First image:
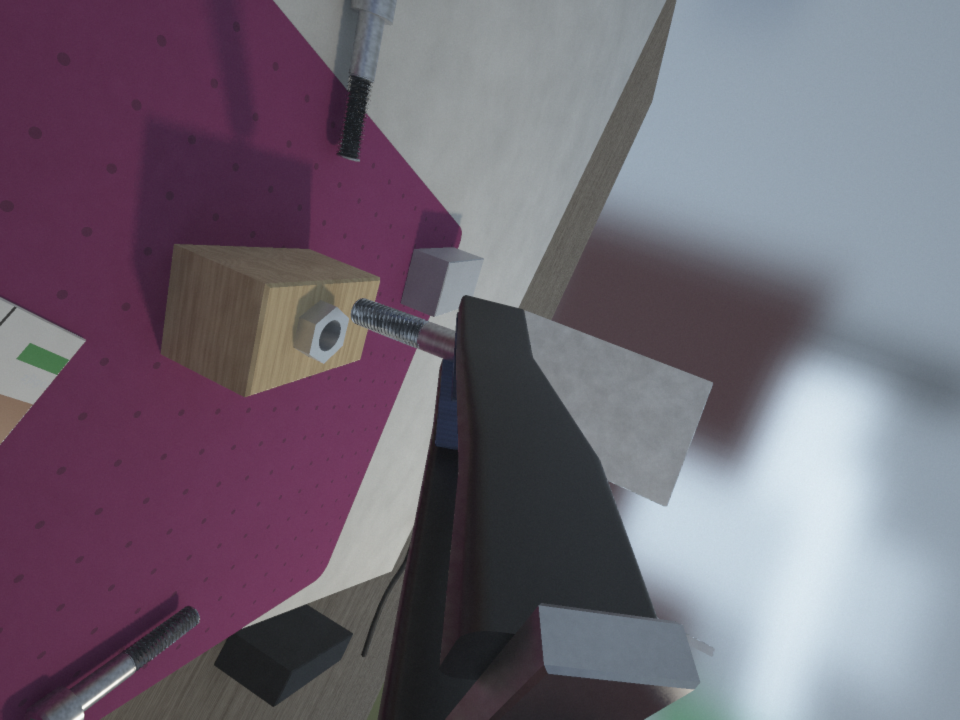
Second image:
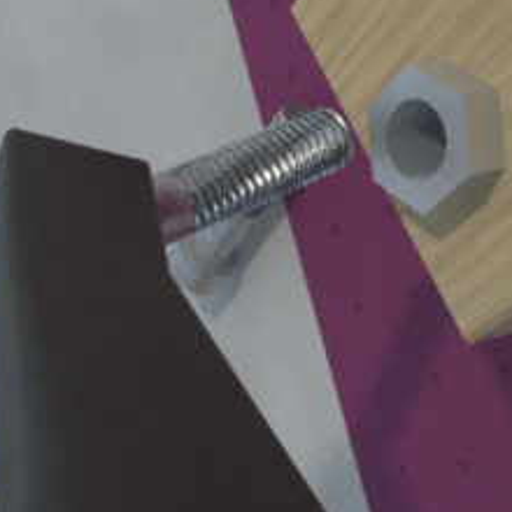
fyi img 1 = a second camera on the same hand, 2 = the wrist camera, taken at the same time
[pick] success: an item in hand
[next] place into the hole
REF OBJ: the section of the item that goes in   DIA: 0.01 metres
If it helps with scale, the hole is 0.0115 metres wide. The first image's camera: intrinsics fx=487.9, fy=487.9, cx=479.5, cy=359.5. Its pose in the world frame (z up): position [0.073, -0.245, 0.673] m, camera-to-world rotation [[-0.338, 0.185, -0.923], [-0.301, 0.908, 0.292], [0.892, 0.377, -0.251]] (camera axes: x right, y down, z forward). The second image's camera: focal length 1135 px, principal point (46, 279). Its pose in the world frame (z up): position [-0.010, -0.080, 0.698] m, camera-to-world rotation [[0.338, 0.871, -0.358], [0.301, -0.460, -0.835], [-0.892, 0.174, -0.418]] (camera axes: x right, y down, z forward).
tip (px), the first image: (360, 311)
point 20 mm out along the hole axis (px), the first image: (378, 357)
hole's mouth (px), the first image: (330, 335)
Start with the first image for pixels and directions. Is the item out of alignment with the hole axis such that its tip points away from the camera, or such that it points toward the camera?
away
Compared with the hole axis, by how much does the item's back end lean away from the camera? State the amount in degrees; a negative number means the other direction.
-11
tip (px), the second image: (330, 137)
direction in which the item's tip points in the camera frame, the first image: [-0.84, -0.32, 0.44]
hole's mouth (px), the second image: (415, 140)
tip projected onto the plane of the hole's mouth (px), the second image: (353, 134)
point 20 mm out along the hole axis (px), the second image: (301, 158)
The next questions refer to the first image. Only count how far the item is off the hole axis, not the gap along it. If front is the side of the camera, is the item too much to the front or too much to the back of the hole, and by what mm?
Too much to the back, 4 mm.
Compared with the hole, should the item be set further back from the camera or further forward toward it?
Further forward
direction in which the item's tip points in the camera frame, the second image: [0.84, -0.37, 0.40]
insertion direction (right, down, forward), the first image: [-0.89, -0.38, 0.25]
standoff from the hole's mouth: 4 mm
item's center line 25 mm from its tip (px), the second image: (197, 194)
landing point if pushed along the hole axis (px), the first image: (349, 306)
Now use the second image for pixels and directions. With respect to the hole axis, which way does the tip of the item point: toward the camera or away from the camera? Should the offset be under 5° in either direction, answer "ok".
ok
